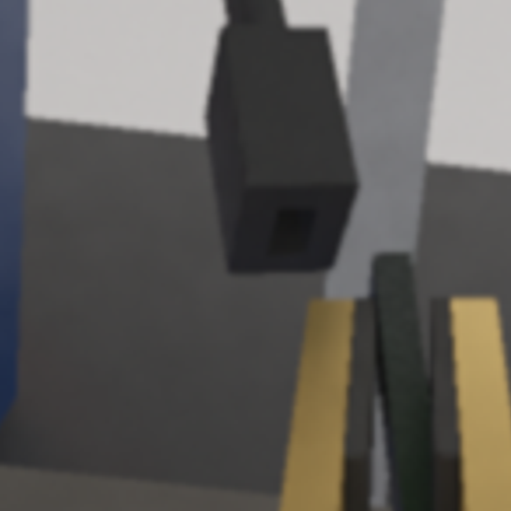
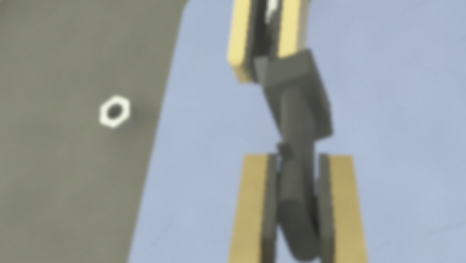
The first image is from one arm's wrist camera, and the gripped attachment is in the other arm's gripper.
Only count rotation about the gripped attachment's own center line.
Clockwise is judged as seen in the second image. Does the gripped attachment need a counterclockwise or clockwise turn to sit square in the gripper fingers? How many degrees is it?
Clockwise, 20°
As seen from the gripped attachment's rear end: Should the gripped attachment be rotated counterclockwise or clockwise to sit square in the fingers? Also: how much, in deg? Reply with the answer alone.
Clockwise, 20°
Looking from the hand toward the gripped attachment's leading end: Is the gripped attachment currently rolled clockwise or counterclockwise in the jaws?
Counterclockwise
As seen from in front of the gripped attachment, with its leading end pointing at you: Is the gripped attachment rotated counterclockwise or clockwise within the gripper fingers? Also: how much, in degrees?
Clockwise, 20°
